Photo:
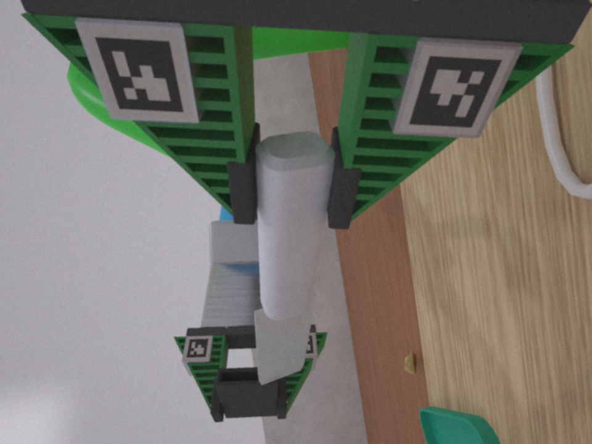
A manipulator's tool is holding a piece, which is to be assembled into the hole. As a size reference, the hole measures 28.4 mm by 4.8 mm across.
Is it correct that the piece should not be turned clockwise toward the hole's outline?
No

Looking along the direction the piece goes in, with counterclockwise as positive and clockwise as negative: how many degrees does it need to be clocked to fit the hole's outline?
-18°

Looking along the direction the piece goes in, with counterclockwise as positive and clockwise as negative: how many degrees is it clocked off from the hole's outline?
18°

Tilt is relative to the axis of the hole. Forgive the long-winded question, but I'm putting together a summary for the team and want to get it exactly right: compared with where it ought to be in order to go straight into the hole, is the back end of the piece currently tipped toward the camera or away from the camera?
Toward

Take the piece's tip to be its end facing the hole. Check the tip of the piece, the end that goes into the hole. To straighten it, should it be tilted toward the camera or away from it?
Toward the camera

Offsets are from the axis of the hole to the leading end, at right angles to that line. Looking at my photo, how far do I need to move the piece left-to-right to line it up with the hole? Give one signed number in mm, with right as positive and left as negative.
-18 mm

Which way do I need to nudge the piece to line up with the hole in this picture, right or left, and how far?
Left, 18 mm

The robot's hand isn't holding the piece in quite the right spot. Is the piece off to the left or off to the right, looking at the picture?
It's off to the right.

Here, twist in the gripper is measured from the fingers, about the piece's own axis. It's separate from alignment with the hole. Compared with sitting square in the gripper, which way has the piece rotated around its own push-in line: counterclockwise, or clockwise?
It has rotated counterclockwise, by 23 degrees.

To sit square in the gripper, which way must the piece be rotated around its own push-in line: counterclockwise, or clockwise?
It must be rotated clockwise, by 23 degrees.

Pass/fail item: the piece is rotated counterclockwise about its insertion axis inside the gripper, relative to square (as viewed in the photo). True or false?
True

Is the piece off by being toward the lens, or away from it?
Toward the lens, 3 mm.

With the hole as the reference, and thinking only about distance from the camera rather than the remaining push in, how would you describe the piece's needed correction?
Further from the camera
